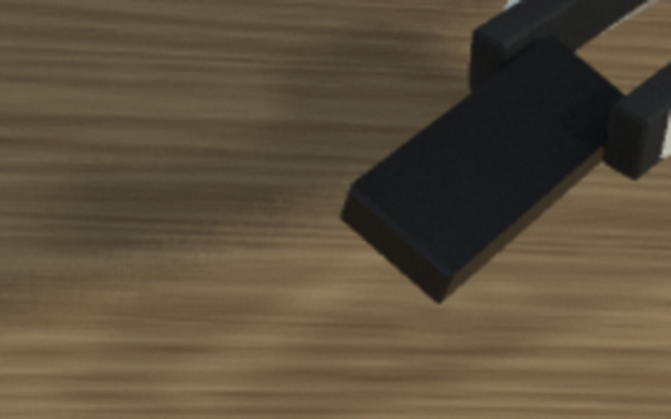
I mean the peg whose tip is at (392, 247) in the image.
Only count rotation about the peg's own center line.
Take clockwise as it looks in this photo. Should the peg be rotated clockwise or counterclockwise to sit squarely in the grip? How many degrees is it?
Counterclockwise, 17.3°
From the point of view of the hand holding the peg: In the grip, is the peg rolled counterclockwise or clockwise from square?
Counterclockwise
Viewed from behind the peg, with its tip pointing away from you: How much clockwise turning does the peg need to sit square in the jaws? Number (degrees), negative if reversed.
17.3
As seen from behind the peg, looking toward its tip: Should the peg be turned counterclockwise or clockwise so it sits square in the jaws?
Clockwise
